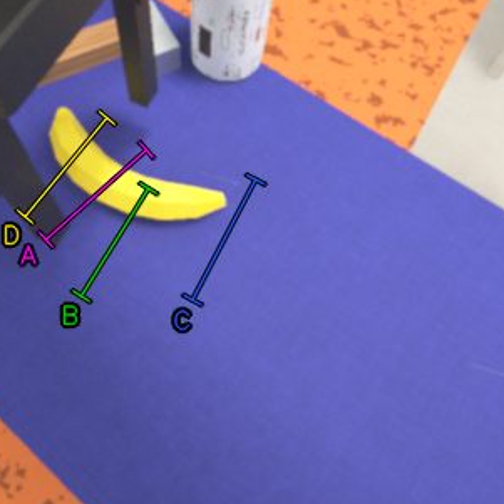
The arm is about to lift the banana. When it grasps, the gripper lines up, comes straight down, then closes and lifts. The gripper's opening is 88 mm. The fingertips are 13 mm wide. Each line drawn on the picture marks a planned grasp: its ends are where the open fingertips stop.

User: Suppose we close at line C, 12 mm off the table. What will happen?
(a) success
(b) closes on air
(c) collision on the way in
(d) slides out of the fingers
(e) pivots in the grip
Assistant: b
